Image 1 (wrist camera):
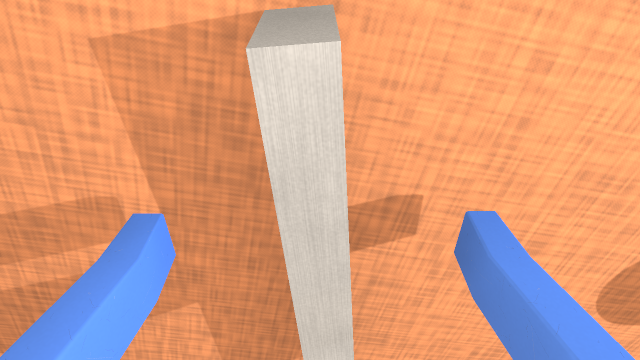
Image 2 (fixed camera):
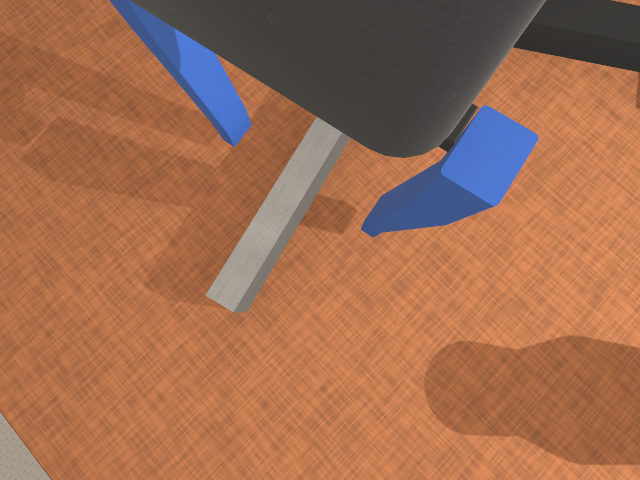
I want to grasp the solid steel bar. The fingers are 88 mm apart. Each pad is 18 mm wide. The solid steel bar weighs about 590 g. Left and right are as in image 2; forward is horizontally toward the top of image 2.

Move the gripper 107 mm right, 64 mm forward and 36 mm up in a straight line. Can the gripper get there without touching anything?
Yes.
